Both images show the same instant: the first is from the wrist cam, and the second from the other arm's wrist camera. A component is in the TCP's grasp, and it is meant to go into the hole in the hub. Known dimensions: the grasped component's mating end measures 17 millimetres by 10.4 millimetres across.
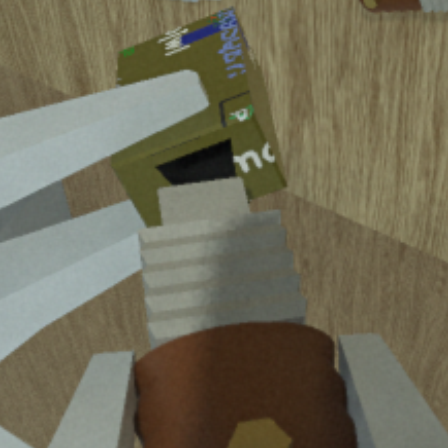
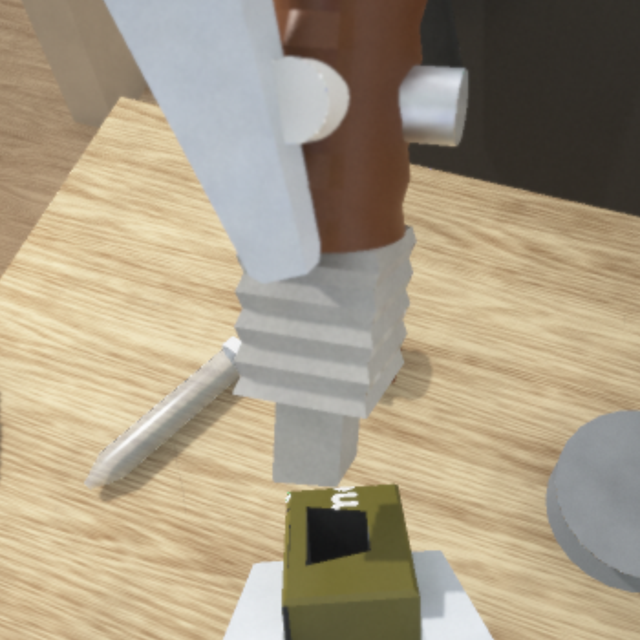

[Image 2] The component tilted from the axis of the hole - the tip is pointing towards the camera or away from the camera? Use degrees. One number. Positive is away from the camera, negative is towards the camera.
-2
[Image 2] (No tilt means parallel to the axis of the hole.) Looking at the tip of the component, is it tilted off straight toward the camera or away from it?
Toward
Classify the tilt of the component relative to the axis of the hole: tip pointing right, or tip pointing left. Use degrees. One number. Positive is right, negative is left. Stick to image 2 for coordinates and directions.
-8
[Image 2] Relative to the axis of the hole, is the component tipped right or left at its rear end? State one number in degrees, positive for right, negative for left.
8
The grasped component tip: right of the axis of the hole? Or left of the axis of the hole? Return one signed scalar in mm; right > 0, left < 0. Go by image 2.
-2
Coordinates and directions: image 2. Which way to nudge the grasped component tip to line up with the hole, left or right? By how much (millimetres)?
2 mm right
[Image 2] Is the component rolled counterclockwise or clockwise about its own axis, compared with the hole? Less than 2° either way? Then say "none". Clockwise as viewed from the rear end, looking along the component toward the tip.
Clockwise
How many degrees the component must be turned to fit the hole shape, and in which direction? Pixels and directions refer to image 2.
19° counterclockwise
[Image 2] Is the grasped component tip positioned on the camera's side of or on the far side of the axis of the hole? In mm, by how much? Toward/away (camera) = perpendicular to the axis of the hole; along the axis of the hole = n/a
0 mm
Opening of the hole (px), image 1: [202, 171]
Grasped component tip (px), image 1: [201, 200]
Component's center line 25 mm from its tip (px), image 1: [219, 293]
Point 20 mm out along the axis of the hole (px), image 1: [206, 228]
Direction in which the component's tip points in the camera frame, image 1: [-0.14, -0.59, 0.79]
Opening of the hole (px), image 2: [337, 532]
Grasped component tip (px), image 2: [318, 466]
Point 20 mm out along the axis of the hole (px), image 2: [329, 432]
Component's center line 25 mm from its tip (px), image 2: [327, 328]
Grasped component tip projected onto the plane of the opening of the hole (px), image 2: [323, 533]
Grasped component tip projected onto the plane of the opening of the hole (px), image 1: [198, 163]
